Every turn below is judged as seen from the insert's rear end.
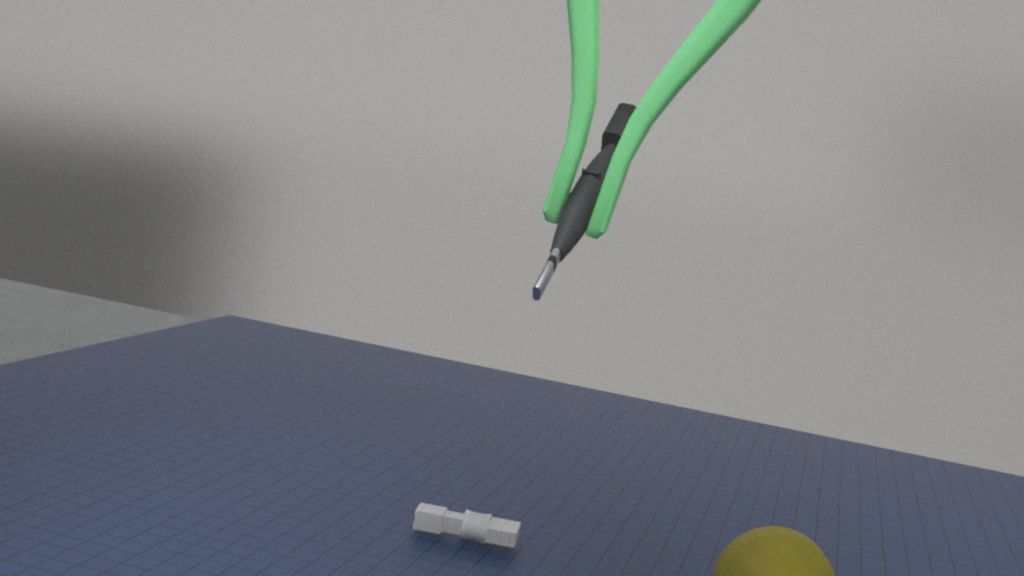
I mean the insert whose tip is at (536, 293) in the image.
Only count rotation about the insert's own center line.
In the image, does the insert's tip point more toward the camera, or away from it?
toward

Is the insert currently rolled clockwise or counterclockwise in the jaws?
clockwise
